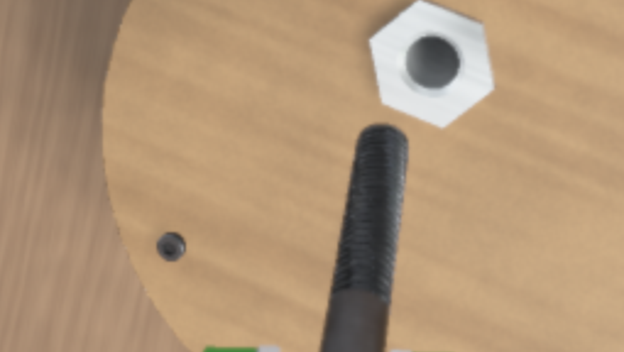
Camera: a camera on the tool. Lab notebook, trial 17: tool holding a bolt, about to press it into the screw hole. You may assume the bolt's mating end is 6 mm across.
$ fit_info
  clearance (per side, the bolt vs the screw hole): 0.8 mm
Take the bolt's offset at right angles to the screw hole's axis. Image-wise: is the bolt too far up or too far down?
Too far down
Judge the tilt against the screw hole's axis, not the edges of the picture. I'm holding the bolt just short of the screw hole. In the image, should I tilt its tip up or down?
Down
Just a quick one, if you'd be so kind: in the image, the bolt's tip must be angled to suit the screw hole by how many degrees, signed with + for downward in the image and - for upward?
+21°
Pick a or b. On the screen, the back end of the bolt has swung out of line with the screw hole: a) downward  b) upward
a
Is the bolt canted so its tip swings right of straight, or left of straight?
Left
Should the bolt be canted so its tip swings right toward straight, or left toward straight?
Right
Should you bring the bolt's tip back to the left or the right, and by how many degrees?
The right, 7°
